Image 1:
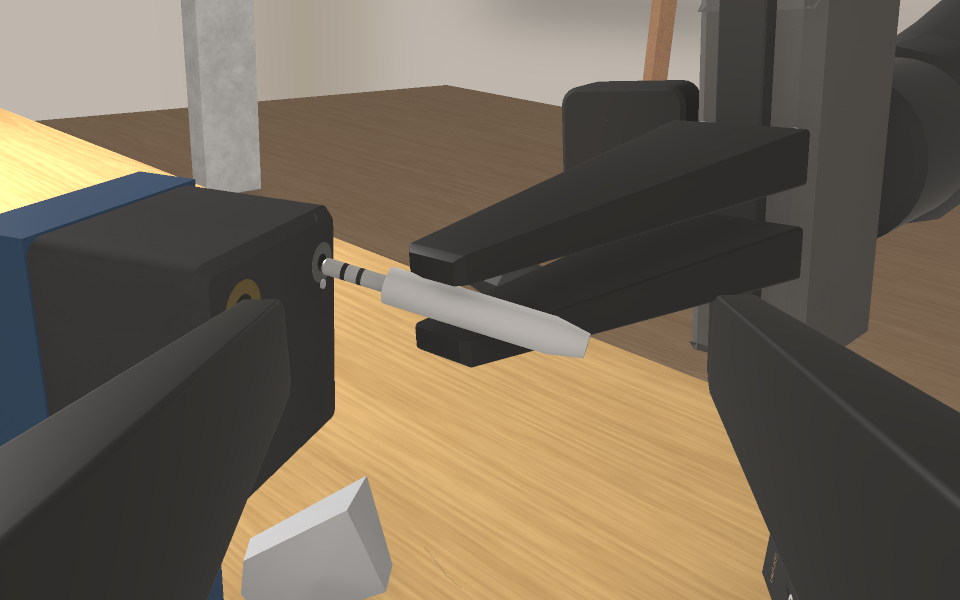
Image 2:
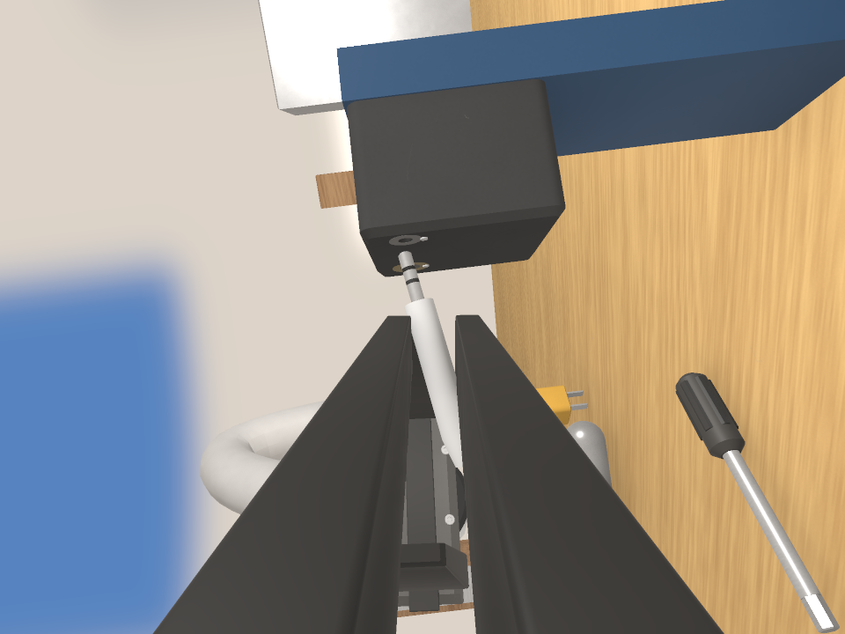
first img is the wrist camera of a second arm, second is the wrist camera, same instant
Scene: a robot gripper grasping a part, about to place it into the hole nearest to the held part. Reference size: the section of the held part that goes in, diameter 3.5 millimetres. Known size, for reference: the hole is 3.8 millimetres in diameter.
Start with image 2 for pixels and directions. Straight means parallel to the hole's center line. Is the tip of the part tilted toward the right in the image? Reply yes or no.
no
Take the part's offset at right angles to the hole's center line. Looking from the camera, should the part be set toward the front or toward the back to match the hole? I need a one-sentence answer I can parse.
It should be set toward the front.
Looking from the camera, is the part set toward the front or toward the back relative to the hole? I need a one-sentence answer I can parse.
It is set toward the back.
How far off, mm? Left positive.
1 mm
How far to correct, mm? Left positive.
-1 mm
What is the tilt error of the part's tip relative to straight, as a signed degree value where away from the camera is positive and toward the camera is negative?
+4°
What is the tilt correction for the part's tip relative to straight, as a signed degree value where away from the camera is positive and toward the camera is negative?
-4°
